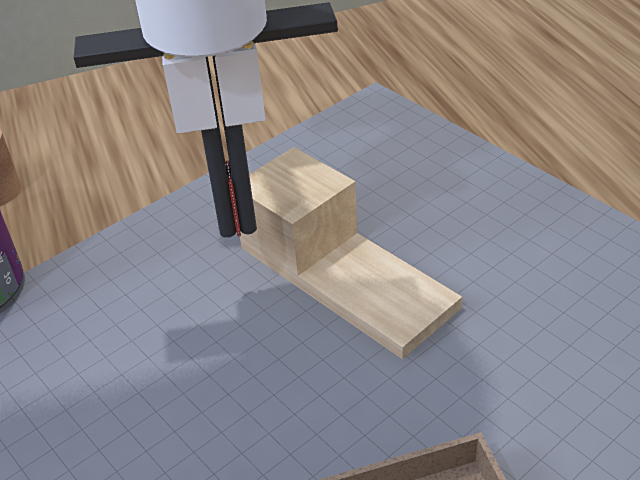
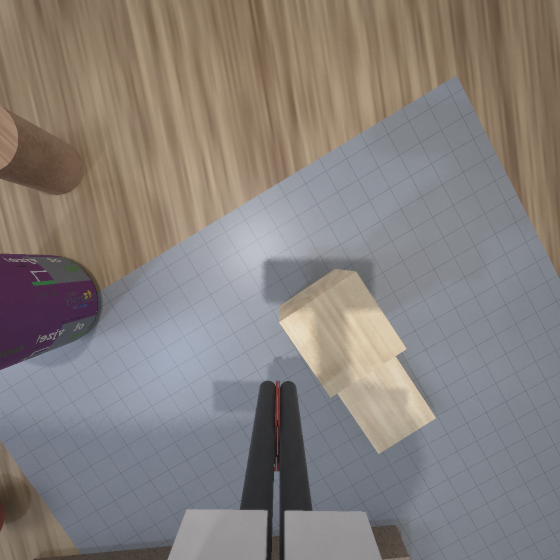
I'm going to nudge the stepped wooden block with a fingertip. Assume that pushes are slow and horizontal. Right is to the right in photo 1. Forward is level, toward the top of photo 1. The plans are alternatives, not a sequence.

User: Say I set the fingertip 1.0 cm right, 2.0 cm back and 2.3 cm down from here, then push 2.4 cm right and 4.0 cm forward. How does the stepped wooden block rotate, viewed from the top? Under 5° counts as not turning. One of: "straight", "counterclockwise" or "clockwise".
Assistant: straight

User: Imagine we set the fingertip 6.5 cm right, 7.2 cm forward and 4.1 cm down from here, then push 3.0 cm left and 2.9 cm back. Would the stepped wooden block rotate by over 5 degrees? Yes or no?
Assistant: Yes

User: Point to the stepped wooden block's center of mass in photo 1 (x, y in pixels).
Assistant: (314, 233)

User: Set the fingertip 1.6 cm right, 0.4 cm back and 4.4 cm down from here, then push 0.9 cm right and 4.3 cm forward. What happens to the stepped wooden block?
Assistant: It slides, and turns clockwise by about 25° (seen from above).

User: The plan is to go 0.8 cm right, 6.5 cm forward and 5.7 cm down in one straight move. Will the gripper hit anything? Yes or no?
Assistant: Yes

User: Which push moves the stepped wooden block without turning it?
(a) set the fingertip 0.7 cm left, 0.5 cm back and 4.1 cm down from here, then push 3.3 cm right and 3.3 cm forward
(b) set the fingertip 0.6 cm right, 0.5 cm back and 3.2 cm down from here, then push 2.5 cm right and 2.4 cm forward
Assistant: (b)

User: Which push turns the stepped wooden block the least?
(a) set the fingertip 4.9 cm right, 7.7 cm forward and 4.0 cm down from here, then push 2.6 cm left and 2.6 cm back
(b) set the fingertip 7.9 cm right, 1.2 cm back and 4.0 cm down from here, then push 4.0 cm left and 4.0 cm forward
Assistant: (b)

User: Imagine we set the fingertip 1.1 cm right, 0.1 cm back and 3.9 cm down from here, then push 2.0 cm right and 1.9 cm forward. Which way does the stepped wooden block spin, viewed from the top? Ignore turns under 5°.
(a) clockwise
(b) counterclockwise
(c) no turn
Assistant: c

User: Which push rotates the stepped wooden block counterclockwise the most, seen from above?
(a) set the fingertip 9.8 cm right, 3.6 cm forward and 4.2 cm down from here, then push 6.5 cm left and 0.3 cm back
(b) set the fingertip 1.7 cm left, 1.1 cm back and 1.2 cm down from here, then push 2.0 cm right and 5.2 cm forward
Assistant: (a)
